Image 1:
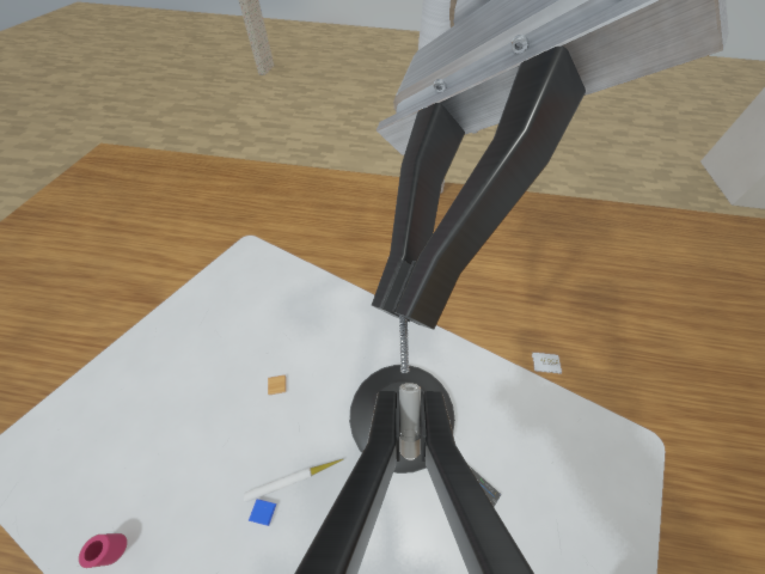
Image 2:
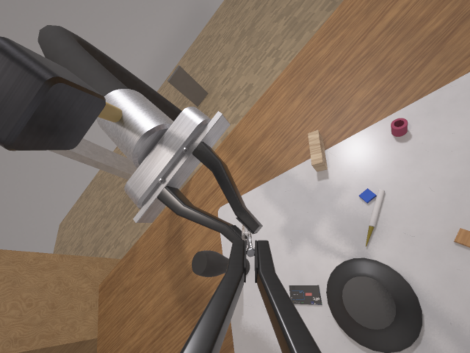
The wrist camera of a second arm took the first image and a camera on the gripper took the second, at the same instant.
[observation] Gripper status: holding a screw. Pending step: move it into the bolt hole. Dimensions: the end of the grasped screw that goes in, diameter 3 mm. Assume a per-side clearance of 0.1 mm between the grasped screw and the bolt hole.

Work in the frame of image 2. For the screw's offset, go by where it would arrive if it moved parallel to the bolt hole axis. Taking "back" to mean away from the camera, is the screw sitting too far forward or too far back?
too far forward

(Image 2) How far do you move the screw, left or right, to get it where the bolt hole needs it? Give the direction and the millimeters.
2 mm left

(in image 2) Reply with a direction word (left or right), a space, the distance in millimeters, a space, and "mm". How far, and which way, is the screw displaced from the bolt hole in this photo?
right 2 mm
